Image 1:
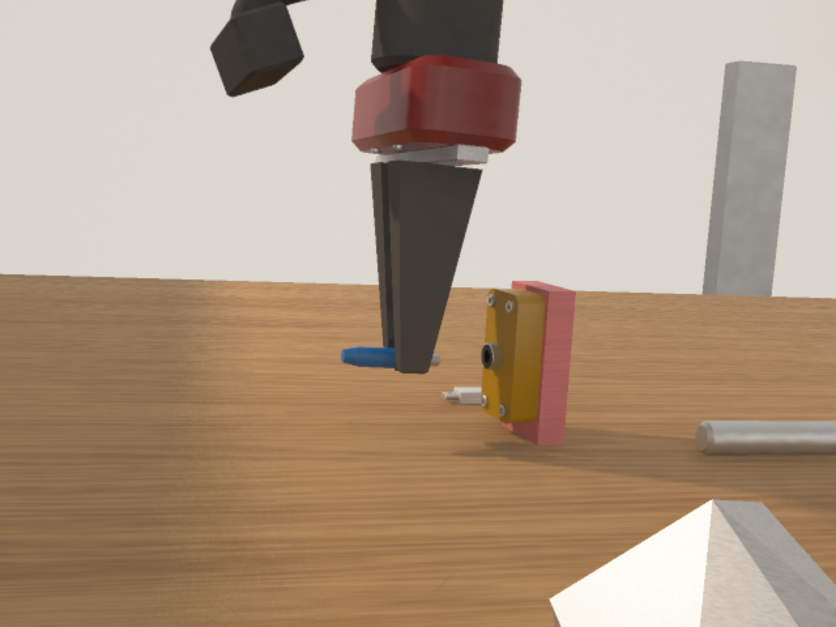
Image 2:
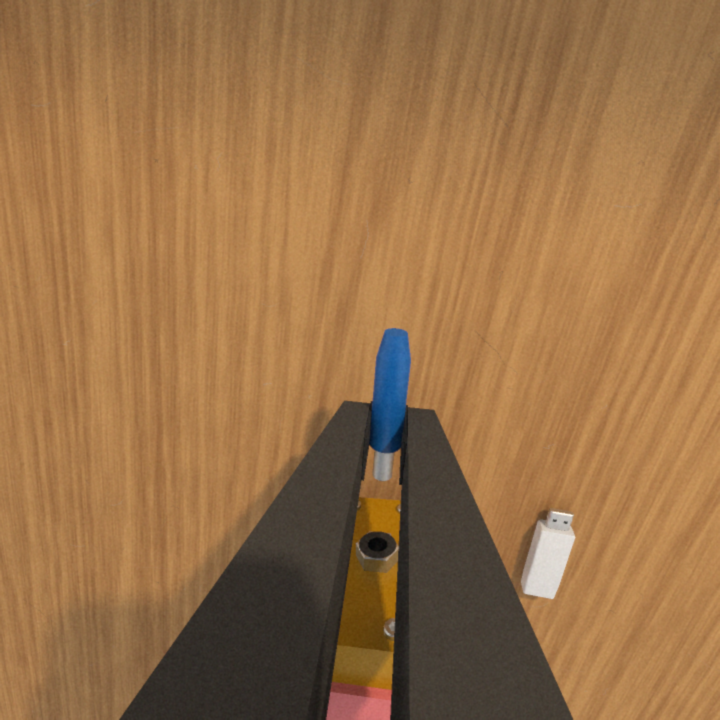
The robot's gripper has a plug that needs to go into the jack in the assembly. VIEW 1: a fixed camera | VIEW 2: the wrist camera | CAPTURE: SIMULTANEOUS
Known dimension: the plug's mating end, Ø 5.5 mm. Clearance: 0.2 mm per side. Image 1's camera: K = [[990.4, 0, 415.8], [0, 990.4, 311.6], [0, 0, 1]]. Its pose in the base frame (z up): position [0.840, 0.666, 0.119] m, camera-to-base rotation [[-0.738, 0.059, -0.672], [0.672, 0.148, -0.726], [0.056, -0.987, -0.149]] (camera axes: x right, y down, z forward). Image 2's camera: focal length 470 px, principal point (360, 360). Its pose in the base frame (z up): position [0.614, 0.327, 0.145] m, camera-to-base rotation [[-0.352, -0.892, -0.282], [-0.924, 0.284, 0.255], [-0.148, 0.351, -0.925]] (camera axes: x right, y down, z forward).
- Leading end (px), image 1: (439, 360)
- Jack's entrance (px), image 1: (486, 356)
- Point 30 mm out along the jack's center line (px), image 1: (424, 358)
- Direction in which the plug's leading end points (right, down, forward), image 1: [0.95, 0.06, 0.31]
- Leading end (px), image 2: (382, 476)
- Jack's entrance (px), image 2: (377, 544)
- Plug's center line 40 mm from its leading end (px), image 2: (394, 344)
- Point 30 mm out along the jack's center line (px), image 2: (377, 455)
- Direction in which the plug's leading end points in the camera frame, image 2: [-0.06, 0.91, 0.41]
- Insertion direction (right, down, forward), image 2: [0.02, 0.94, 0.35]
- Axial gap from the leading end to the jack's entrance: 22 mm
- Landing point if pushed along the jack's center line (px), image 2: (382, 541)
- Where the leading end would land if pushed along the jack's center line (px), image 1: (485, 359)
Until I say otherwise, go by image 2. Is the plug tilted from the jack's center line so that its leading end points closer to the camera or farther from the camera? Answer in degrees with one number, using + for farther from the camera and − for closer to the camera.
4
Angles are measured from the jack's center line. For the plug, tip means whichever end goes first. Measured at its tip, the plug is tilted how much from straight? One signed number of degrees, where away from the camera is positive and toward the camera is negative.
+4°
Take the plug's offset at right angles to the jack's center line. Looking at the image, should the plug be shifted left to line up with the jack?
Yes
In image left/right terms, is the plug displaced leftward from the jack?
No
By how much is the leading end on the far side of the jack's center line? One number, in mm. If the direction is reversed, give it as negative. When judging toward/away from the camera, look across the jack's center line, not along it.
1
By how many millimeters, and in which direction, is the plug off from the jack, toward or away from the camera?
1 mm away from the camera
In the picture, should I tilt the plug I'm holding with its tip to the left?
No
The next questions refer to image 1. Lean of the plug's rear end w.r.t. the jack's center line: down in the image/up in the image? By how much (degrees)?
Up, 4°
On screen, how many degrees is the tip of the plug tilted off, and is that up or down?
4°, down
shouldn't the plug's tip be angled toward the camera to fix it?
no
